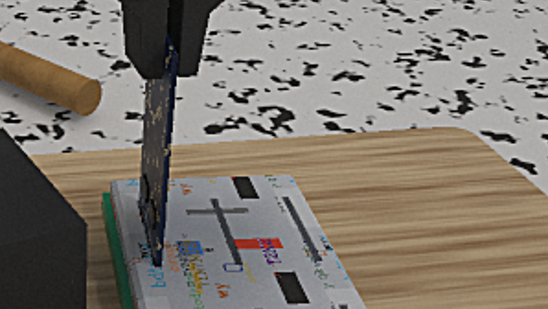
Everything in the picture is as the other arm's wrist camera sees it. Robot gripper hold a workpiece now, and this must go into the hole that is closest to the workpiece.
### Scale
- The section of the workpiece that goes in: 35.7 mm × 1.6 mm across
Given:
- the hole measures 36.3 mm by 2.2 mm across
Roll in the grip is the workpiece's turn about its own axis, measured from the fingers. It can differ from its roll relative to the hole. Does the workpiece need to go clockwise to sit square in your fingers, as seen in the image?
No
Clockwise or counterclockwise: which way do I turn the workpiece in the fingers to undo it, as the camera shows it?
counterclockwise
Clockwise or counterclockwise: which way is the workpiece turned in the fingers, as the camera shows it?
clockwise
